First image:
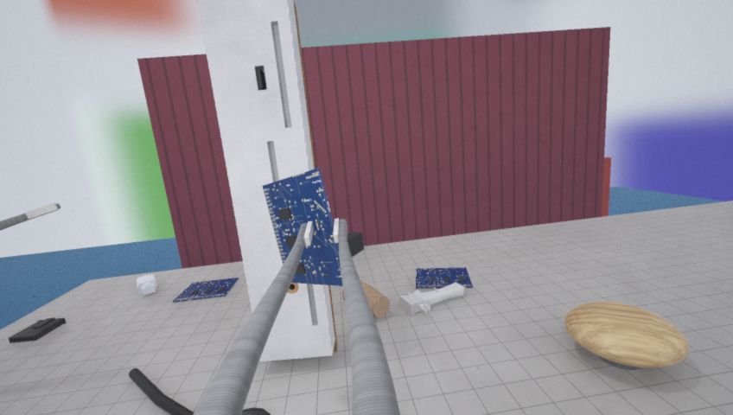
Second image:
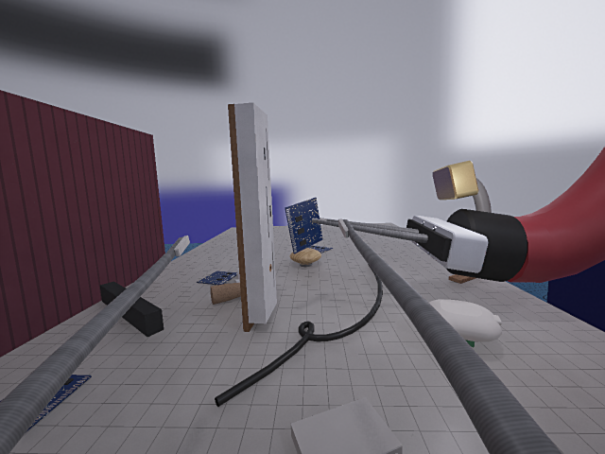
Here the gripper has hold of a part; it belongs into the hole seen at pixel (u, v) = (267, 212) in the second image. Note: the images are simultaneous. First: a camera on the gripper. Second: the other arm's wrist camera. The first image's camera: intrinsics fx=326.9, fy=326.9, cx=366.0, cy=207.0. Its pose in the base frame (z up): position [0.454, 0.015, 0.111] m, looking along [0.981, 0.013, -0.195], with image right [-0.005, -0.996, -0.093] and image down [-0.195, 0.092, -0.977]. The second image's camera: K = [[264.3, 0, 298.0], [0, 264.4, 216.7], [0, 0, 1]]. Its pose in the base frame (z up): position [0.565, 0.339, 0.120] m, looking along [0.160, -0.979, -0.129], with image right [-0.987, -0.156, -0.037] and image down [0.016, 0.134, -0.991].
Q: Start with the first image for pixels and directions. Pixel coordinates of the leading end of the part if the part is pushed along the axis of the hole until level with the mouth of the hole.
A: [286, 223]
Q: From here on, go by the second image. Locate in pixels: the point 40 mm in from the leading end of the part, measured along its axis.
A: [315, 220]
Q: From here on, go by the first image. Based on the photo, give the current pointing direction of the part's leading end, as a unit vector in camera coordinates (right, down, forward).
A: [-0.73, 0.12, 0.68]
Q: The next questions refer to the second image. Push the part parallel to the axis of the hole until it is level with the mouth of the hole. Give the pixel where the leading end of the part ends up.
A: [269, 231]
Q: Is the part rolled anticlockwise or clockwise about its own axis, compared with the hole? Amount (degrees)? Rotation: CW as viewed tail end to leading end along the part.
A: Anticlockwise, 5°
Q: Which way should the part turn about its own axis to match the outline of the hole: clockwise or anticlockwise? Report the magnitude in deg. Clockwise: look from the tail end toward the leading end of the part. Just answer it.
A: Clockwise, 5°
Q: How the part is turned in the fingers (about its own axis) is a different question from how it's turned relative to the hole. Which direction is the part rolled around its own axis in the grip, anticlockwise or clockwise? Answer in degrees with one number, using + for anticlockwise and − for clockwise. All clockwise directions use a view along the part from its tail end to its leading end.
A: 10
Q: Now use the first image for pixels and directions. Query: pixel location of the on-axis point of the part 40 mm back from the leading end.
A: [324, 228]
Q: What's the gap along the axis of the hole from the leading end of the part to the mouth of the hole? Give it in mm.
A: 22.4 mm
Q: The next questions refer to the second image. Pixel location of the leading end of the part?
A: [289, 231]
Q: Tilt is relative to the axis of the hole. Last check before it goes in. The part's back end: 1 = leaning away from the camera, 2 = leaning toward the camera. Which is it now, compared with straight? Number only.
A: 1
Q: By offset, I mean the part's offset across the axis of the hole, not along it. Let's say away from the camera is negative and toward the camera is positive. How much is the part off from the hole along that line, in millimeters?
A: -5.3 mm
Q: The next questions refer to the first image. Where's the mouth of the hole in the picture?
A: [277, 188]
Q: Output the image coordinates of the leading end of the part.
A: [276, 234]
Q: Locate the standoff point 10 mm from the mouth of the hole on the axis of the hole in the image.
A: [272, 191]
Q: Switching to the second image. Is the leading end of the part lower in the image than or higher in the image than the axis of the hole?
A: Lower
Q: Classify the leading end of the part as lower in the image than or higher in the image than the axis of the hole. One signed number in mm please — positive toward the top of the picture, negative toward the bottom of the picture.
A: -20.6
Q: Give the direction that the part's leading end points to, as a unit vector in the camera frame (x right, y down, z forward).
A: [-0.74, 0.29, -0.60]
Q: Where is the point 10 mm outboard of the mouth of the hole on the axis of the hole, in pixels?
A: [276, 212]
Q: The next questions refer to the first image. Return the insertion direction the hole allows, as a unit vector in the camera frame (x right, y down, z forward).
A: [0.00, -0.19, 0.98]
